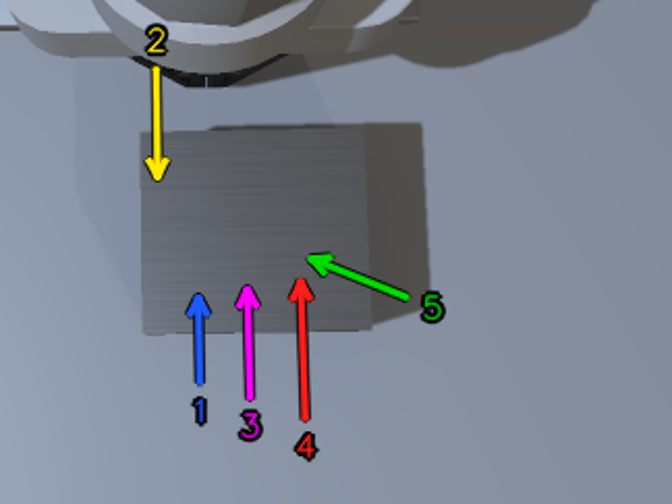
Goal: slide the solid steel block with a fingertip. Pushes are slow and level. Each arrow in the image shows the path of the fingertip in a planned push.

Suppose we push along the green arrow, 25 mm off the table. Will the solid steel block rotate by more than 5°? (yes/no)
no
